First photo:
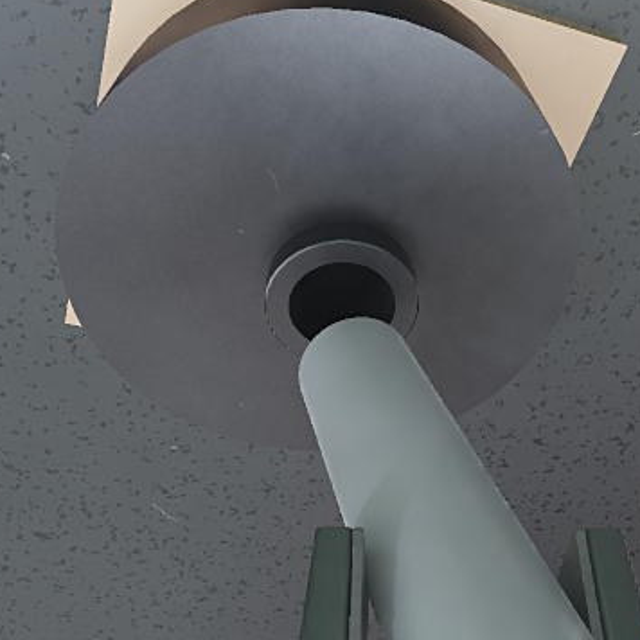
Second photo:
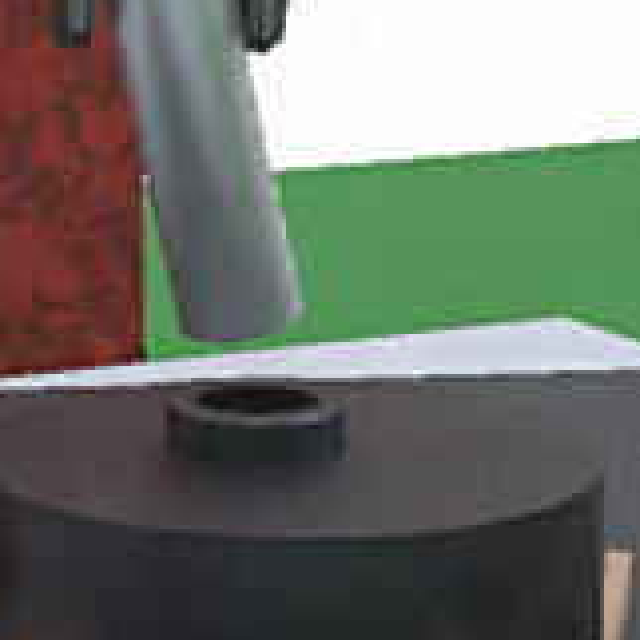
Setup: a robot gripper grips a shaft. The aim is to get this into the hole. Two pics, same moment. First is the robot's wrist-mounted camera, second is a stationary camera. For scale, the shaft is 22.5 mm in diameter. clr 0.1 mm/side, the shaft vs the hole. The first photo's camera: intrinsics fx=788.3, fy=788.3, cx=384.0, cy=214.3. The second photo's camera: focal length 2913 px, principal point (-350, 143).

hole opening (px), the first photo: (342, 307)
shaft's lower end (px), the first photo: (355, 369)
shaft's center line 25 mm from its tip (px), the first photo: (388, 440)
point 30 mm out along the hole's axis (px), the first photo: (344, 408)
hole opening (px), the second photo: (256, 400)
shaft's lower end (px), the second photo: (240, 315)
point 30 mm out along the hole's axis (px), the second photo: (254, 238)
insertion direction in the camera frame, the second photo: [0.04, 0.99, 0.15]
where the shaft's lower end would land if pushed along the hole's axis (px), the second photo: (240, 394)
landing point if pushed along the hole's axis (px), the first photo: (353, 323)
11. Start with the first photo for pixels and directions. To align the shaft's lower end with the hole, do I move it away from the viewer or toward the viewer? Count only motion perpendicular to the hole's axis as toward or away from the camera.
toward
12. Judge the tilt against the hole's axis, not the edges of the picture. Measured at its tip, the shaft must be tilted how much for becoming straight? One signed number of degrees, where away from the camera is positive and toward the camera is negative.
-12°
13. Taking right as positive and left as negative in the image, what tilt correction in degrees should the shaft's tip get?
12°
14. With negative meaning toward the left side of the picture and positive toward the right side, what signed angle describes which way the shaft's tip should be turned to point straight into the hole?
+12°
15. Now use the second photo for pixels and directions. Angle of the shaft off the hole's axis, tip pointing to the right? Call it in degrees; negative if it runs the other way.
11
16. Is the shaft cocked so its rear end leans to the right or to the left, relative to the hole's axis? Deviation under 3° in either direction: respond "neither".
left
